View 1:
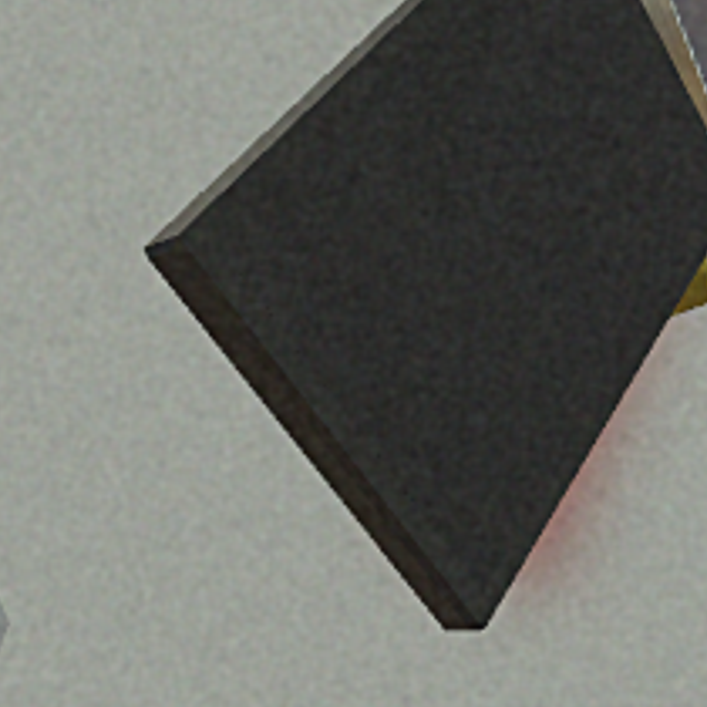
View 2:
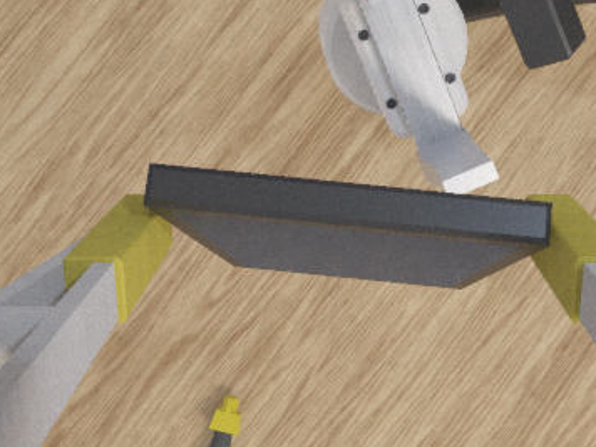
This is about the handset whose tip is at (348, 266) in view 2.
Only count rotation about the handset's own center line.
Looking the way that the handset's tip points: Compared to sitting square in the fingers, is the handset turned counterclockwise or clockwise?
Clockwise

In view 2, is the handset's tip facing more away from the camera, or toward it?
Away
